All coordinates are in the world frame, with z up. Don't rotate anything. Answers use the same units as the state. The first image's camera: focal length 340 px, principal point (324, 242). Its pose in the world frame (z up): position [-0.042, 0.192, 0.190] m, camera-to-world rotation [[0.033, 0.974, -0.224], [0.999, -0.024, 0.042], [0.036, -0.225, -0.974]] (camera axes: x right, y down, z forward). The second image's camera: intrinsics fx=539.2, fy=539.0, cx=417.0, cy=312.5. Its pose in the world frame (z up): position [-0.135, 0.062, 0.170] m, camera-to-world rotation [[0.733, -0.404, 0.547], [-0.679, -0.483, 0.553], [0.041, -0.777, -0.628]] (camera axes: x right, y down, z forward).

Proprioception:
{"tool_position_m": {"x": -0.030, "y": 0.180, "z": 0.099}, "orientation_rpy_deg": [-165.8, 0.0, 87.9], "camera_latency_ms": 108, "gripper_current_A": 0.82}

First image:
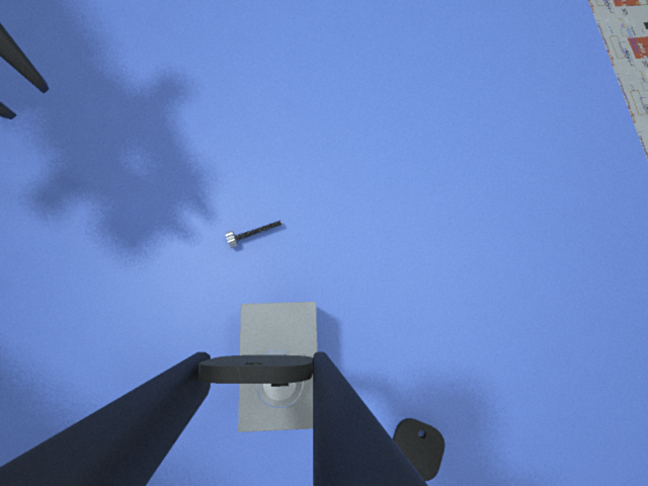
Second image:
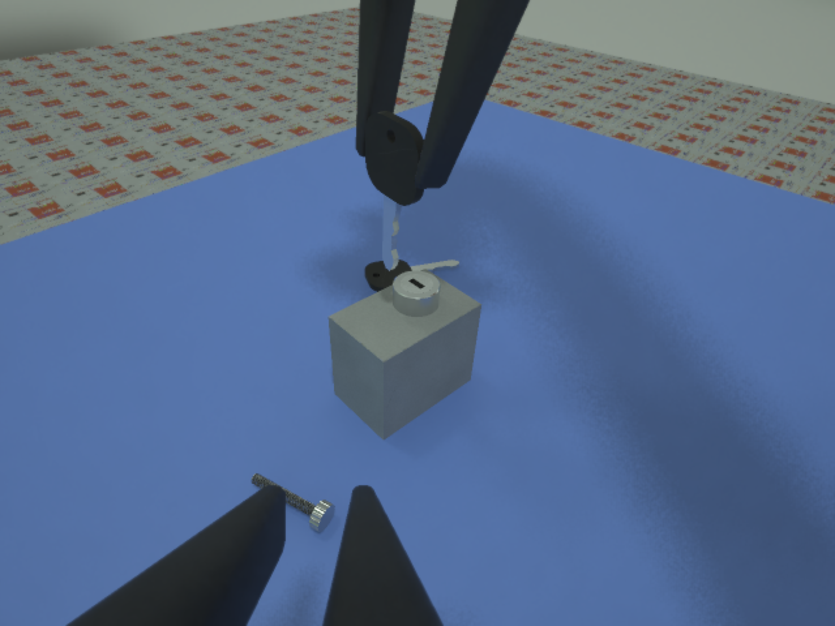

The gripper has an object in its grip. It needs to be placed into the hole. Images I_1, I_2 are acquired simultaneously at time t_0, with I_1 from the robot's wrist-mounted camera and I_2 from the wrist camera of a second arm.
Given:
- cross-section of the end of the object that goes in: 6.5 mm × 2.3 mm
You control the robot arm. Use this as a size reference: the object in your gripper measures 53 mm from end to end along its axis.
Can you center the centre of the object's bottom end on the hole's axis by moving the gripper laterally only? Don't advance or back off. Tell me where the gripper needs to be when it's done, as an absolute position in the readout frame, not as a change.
{"x": -0.018, "y": 0.178, "z": 0.099}
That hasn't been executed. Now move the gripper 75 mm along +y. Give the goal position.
{"x": -0.030, "y": 0.255, "z": 0.099}
